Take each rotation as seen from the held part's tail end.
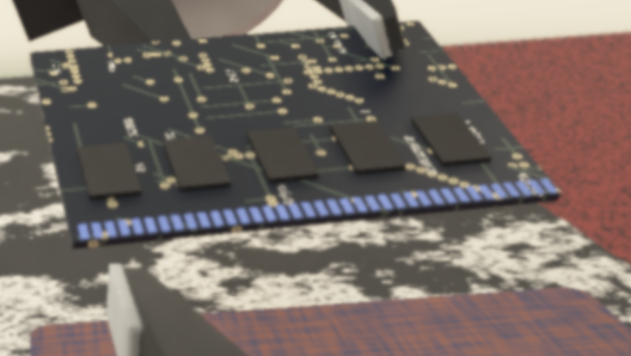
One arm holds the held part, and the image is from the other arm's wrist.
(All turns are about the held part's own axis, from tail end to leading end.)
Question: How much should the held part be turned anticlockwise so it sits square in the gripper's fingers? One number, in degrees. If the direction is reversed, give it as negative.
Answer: -18
